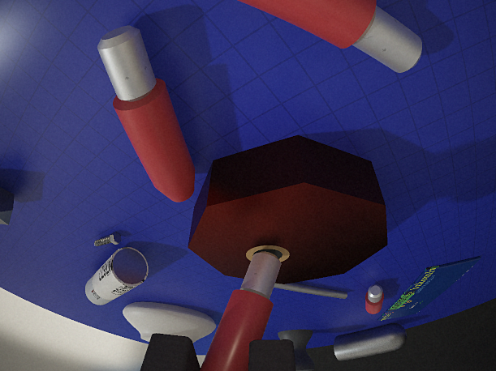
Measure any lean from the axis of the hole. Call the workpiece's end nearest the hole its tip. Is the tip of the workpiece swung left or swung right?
It's swung right.
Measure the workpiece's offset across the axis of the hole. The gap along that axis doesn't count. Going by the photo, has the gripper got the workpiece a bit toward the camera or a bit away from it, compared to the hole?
A bit toward the camera, 3.4 mm.
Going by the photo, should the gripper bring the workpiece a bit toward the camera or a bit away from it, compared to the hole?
A bit away from the camera, 3.4 mm.
